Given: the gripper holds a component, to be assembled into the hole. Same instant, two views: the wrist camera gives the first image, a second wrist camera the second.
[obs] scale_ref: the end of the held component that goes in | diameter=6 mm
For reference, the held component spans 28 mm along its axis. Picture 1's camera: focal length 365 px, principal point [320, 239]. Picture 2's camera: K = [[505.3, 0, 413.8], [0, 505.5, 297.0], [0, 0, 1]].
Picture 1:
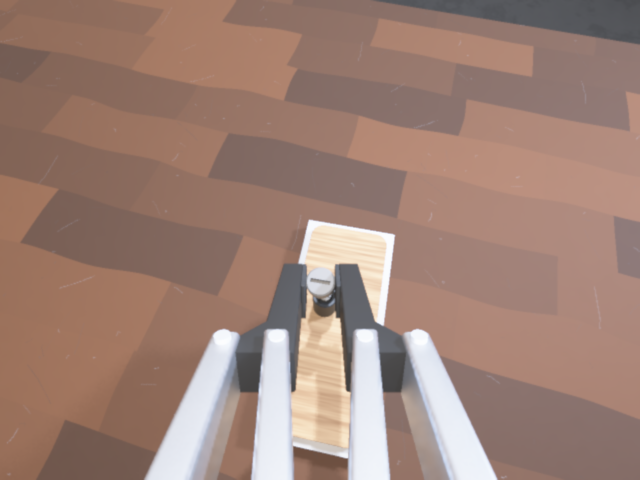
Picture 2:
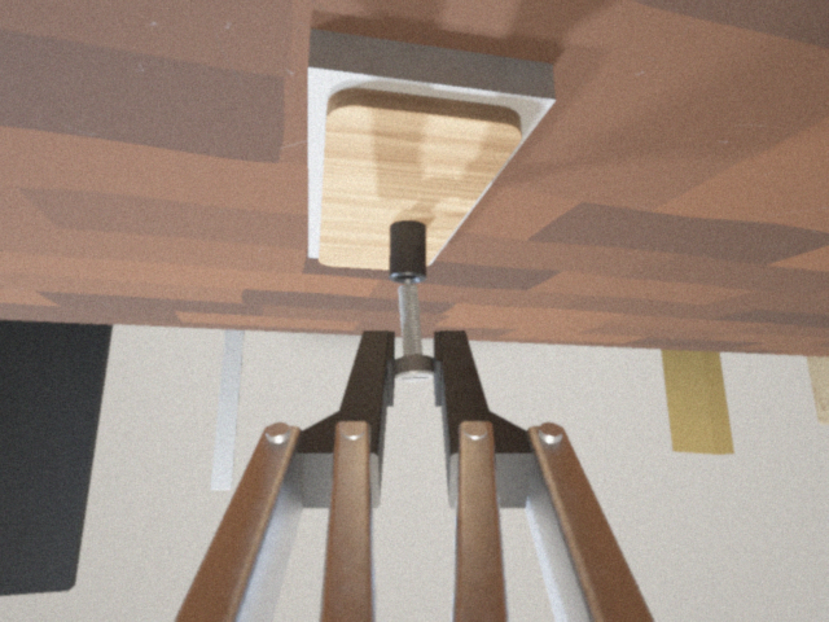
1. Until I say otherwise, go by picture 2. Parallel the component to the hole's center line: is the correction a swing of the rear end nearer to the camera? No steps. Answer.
No

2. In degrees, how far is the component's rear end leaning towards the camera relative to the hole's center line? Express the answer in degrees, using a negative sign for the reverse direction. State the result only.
+8

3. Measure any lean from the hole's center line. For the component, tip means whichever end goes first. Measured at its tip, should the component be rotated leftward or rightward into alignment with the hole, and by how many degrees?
Rightward, 4°

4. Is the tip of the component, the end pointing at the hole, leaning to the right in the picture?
No

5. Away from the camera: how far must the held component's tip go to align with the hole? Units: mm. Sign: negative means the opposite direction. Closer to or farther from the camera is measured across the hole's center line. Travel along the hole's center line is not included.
+0.5

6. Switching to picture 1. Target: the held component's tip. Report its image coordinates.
[325, 294]

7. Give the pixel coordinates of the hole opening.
[325, 295]

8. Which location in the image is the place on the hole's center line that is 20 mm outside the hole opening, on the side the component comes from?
[325, 279]

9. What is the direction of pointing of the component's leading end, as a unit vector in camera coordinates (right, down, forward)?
[0.08, 0.32, 0.95]

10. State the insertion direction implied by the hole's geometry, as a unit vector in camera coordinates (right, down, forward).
[0.00, 0.45, 0.89]

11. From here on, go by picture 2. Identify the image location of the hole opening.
[407, 279]

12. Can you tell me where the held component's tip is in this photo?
[407, 287]

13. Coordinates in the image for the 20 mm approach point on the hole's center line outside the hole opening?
[407, 344]

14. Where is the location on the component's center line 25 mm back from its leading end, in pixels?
[414, 367]

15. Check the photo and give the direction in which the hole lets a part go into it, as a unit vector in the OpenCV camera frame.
[0.00, -0.97, 0.24]

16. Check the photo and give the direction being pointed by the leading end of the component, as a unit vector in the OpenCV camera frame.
[-0.08, -0.92, 0.38]

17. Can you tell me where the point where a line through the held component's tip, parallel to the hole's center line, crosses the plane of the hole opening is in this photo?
[407, 278]

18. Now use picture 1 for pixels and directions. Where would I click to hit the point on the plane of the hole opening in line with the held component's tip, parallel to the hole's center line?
[324, 296]
